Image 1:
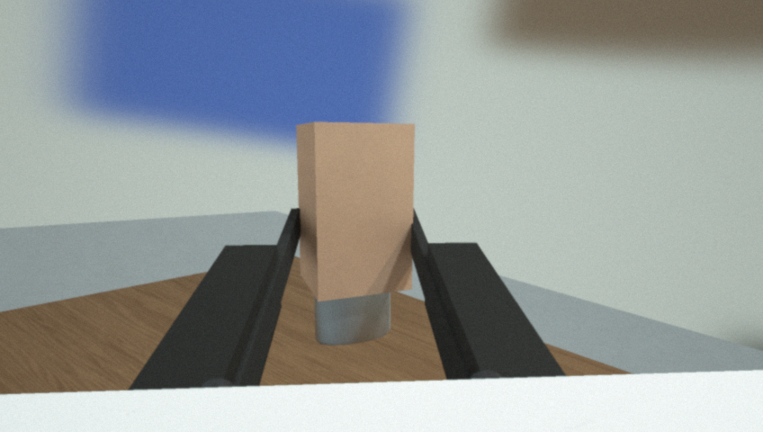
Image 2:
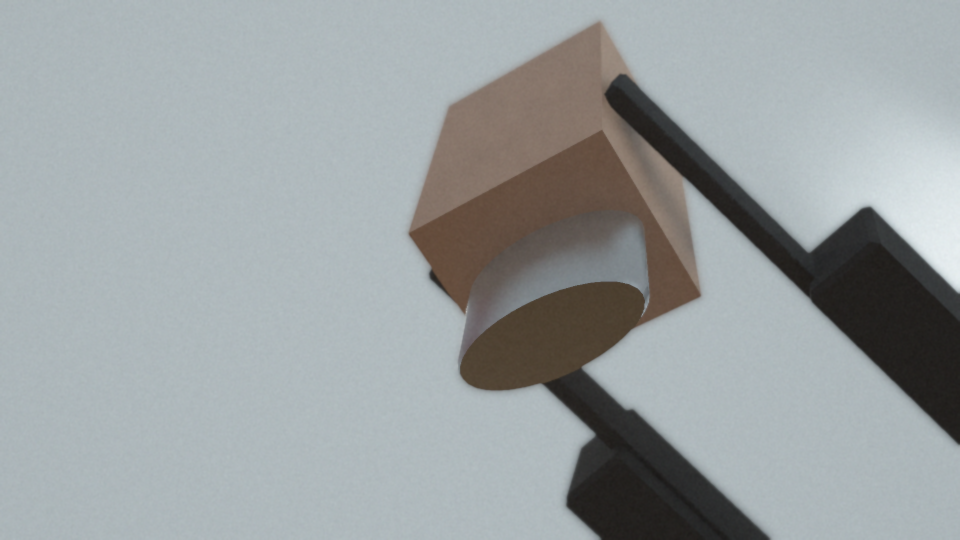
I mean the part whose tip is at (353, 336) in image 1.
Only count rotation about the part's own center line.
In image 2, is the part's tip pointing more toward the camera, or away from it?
toward

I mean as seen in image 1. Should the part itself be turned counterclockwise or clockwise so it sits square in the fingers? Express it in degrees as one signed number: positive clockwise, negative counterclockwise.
+17

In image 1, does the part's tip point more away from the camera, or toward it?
away
